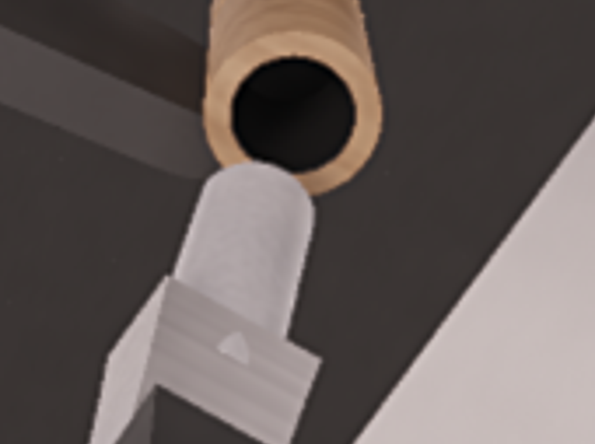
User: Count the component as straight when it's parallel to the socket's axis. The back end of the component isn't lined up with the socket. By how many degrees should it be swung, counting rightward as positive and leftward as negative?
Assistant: +11°

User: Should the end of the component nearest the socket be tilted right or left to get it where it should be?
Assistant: left

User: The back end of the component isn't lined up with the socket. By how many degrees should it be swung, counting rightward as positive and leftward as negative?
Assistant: +11°

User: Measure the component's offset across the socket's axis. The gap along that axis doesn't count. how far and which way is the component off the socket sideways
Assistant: 2.5 mm left

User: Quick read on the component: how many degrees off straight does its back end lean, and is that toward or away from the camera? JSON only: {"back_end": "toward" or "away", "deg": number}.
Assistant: {"back_end": "away", "deg": 13}

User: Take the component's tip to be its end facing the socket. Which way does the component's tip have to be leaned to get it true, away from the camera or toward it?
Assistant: Away

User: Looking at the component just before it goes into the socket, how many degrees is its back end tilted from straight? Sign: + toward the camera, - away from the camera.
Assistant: -13°

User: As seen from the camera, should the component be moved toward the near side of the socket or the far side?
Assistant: near

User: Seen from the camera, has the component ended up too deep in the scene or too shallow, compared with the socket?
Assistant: Too deep

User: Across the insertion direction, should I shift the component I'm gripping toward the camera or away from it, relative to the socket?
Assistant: I should shift it toward the camera.
